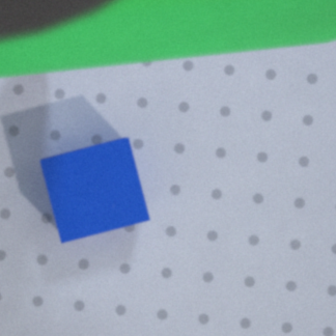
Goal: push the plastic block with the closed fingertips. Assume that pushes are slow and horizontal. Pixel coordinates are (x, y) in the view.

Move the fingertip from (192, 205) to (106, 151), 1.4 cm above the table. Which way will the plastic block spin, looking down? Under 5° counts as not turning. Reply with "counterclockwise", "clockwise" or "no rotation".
counterclockwise
